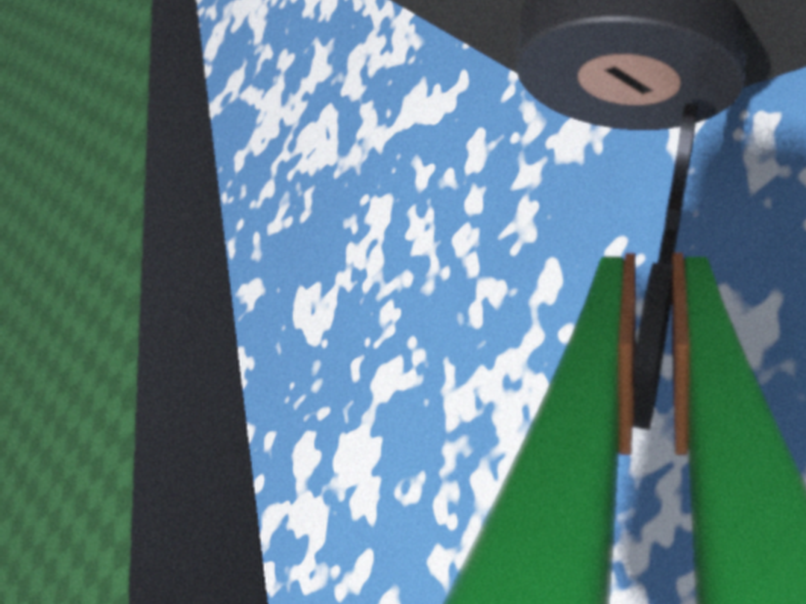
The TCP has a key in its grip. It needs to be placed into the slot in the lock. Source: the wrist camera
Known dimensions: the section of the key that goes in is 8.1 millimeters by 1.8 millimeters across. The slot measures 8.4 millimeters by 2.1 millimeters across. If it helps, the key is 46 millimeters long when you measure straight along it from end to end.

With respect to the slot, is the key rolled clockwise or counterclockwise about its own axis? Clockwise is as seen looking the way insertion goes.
Clockwise
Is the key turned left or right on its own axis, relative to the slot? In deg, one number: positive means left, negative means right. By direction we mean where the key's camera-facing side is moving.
-40
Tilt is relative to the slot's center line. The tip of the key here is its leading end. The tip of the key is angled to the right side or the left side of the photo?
It is angled to the right side.
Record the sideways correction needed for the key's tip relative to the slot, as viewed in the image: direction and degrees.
Left, 5°
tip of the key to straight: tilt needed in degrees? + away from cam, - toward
+4°
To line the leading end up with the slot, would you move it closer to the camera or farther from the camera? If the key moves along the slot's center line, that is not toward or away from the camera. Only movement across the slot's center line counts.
Closer
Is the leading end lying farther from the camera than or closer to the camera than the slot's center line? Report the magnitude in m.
0.003 m farther
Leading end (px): (691, 107)
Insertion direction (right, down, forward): [0.08, -0.95, 0.31]
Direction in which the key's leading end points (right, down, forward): [0.17, -0.96, 0.23]
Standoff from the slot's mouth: 0.002 m
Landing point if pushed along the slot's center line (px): (692, 94)
